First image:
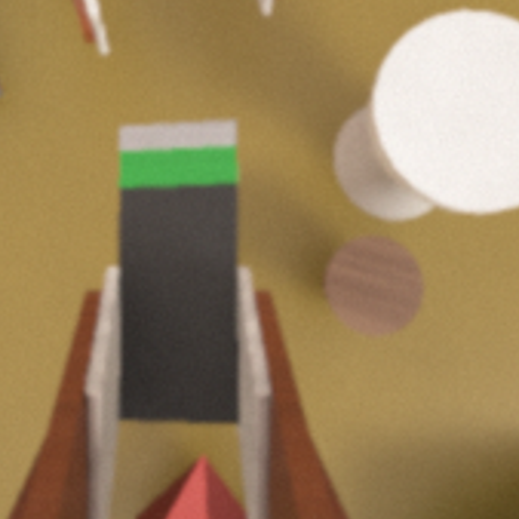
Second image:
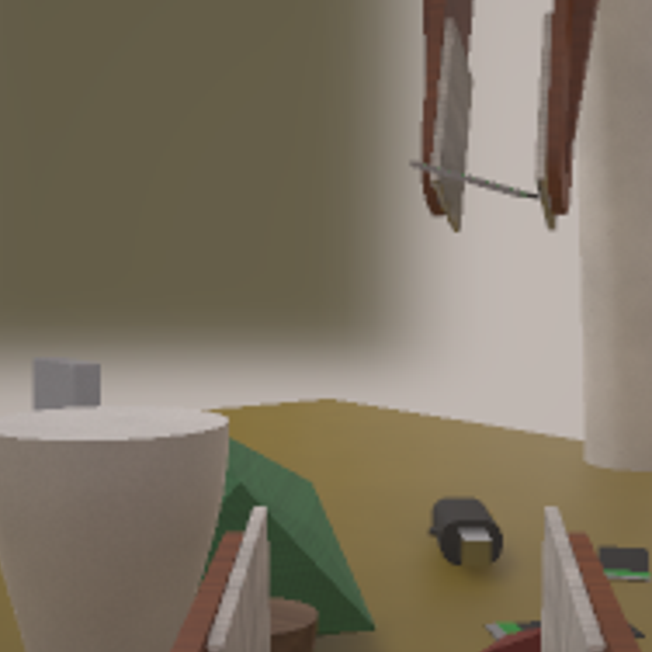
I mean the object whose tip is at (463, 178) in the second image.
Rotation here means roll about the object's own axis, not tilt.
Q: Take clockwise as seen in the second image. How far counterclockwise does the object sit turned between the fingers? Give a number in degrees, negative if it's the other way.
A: -17
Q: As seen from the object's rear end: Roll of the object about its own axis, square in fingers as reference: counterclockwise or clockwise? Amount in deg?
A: Counterclockwise, 17°
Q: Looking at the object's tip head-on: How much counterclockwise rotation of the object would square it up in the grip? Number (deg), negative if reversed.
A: 17
